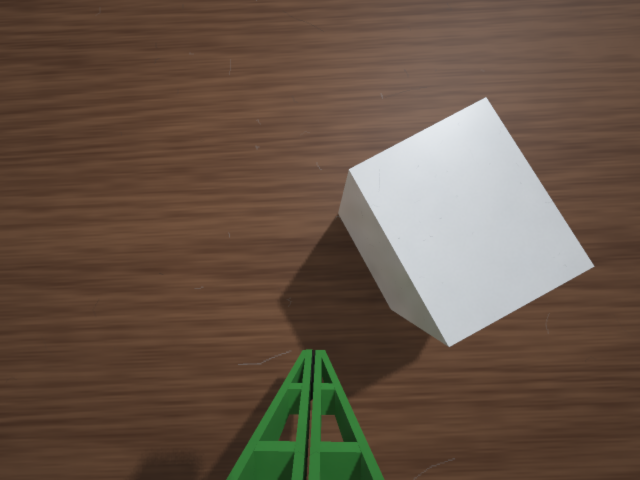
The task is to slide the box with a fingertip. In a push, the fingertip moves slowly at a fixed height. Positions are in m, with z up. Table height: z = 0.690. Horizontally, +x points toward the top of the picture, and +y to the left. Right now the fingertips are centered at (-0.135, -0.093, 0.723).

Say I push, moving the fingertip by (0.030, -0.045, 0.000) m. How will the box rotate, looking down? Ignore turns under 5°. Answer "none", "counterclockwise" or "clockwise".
counterclockwise
